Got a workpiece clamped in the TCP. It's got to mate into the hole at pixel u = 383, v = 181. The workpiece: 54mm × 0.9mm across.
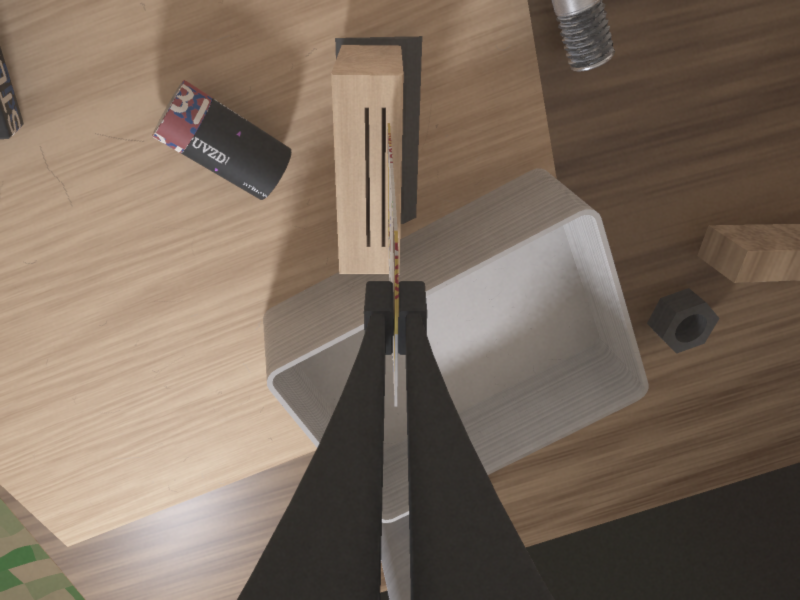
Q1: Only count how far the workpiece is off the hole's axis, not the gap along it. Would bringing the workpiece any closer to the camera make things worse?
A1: No
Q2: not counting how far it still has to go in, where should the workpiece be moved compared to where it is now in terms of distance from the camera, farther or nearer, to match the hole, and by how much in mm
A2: nearer, 4.1 mm
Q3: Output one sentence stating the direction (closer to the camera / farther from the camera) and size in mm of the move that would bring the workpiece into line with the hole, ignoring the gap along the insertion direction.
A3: Move it 4.1 mm closer to the camera.
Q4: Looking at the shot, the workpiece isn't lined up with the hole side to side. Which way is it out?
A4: Right
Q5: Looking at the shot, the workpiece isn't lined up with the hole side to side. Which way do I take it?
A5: Left
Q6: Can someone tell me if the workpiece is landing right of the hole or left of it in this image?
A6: It's landing right of it.
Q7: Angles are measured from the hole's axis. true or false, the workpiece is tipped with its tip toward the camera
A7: true
